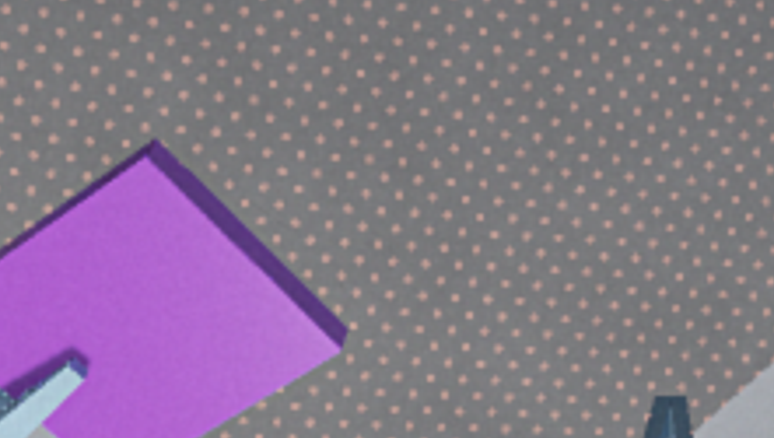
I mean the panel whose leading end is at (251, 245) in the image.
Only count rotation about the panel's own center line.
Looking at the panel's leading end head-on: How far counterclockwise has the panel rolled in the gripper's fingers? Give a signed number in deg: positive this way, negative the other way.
4.6
